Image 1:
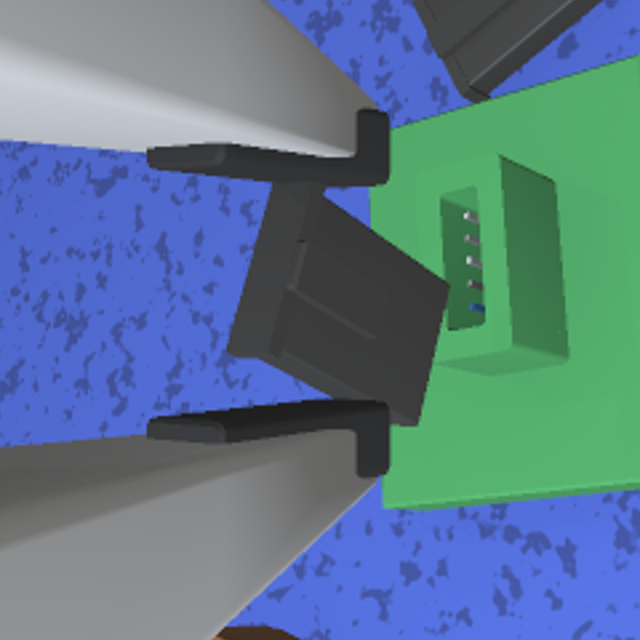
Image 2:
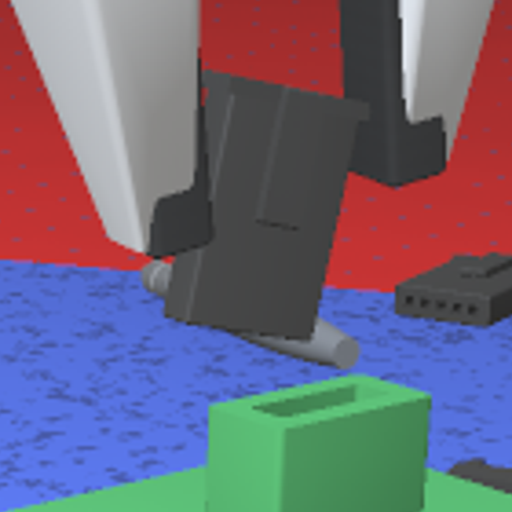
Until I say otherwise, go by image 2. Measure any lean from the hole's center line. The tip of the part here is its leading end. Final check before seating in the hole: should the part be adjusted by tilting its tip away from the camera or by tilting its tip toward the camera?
It should be adjusted by tilting its tip 8.9° away from the camera.
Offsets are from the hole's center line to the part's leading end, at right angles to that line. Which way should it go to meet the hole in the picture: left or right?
Right
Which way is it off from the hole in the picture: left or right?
Left
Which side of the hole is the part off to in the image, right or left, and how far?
Left, 10 mm
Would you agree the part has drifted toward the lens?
Yes
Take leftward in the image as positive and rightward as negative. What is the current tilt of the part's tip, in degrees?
9.6°
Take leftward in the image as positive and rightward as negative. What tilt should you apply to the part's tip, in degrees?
-9.6°
